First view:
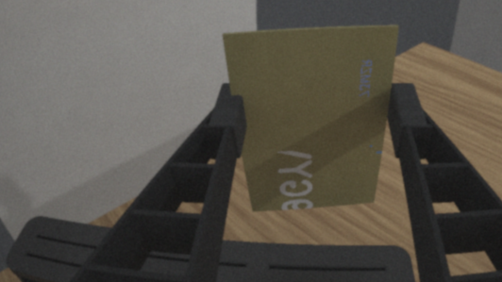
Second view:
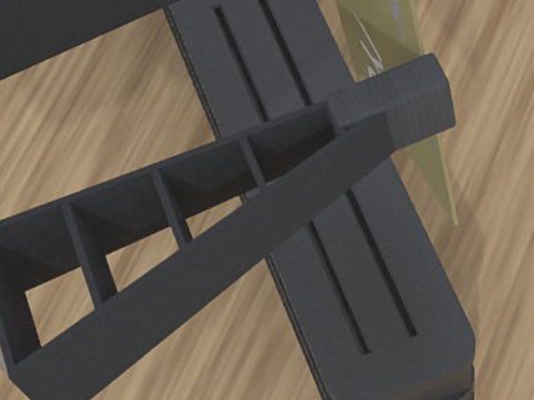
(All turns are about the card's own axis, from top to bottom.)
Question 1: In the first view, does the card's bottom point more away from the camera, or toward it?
away

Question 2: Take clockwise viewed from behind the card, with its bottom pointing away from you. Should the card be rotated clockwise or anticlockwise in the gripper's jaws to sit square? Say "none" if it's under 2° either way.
clockwise

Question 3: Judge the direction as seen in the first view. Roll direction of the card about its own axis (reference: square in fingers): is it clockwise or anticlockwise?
anticlockwise
